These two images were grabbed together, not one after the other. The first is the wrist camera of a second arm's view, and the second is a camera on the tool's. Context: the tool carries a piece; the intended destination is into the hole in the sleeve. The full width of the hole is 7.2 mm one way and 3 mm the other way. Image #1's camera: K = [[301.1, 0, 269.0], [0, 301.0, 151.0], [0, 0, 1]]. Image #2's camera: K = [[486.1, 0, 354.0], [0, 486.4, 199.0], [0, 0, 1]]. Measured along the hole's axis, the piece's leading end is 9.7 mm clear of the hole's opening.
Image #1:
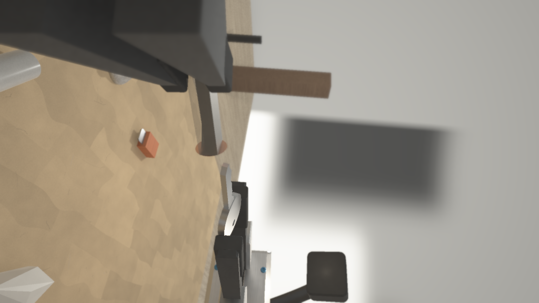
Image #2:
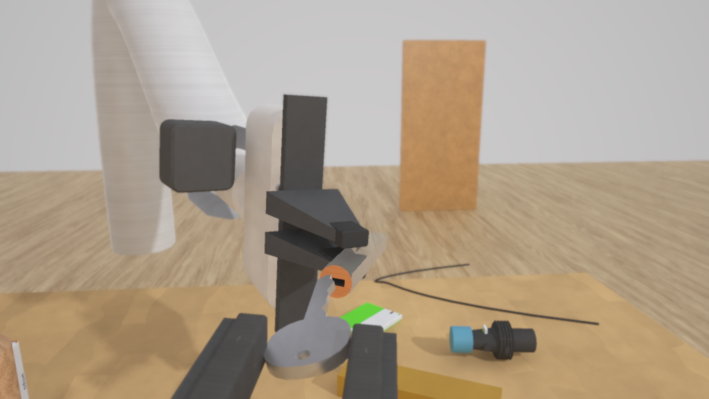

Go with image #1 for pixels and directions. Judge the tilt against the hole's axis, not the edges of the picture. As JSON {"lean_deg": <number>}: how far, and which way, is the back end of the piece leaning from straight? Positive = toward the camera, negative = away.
{"lean_deg": -13}
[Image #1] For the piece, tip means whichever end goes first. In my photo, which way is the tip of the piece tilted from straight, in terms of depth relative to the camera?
Toward the camera
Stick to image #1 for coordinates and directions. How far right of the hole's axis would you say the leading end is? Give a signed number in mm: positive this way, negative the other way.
4.9
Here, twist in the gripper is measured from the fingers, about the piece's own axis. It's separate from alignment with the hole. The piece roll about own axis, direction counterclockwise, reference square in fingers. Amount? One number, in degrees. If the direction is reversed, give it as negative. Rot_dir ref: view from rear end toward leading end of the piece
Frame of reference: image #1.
15
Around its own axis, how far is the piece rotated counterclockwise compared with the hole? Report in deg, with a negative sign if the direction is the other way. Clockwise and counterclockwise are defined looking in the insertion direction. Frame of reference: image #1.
15
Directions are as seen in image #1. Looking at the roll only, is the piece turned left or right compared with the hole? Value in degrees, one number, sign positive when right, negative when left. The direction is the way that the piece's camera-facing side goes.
-15
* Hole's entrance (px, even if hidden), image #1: (211, 147)
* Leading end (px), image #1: (225, 165)
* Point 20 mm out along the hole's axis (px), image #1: (216, 183)
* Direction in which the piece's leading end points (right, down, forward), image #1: [0.05, -0.67, -0.74]
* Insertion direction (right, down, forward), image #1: [0.00, -0.82, -0.58]
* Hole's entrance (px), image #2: (335, 281)
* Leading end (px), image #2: (328, 278)
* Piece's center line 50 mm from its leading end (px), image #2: (304, 361)
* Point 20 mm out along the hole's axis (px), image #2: (316, 302)
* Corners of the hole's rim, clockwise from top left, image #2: (326, 276), (344, 279), (344, 287), (326, 283)
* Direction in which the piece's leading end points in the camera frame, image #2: [0.07, -0.27, 0.96]
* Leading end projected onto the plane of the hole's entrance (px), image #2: (337, 269)
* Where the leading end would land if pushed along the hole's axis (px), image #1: (223, 146)
